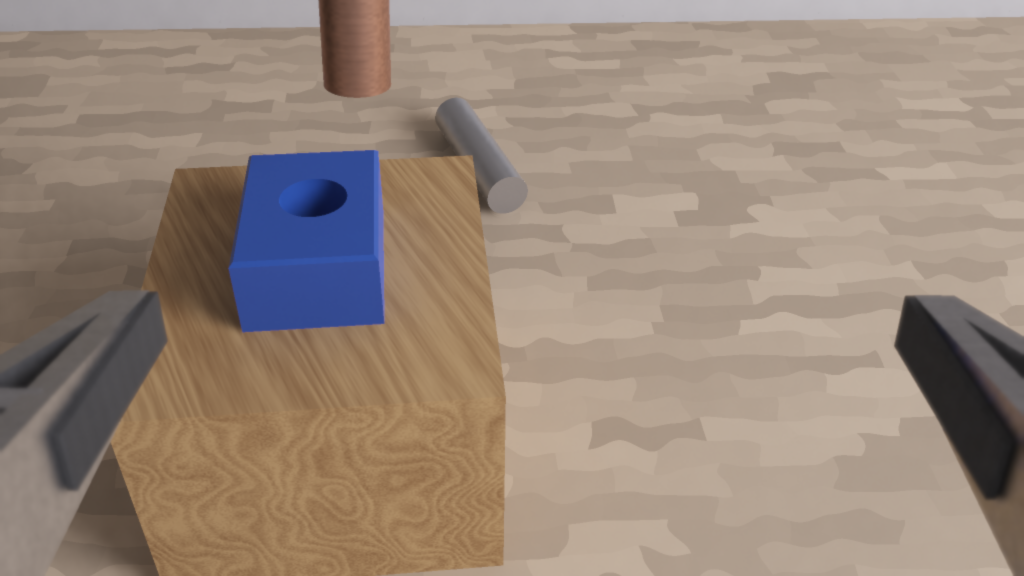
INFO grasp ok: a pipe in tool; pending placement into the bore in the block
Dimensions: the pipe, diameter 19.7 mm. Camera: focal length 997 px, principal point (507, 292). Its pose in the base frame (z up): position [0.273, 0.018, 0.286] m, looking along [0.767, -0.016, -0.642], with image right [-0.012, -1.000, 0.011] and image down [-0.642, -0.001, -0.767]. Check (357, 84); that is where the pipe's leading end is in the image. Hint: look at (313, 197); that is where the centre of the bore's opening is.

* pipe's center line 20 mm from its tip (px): (354, 17)
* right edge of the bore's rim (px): (347, 194)
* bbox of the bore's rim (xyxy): [279, 178, 347, 217]
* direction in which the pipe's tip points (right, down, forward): [-0.05, 0.82, 0.57]
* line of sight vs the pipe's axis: 67.2°
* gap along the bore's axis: 37.5 mm
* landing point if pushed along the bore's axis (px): (367, 190)
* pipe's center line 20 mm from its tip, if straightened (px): (351, 19)
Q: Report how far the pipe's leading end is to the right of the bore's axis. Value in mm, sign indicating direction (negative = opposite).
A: +17.1
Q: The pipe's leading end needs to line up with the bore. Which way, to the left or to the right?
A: left
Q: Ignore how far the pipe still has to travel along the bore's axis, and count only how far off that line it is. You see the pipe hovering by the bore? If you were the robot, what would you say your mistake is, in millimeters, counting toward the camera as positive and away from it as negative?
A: -1.0 mm
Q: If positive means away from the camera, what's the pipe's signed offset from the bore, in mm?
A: +1.0 mm
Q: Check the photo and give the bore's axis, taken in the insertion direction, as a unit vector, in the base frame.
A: [0.00, 0.00, -1.00]
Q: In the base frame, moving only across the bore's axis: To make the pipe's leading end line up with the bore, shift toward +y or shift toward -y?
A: +y
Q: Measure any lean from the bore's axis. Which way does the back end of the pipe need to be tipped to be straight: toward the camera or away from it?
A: The back end needs to be tipped toward the camera.
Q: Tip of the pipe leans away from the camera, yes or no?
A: No
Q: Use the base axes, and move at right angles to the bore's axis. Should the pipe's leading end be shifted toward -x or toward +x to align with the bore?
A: -x
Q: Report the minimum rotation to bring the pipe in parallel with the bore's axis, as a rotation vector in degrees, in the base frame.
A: [-2, -5, 0]
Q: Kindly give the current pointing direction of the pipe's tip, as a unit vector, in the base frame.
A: [-0.09, 0.04, -0.99]
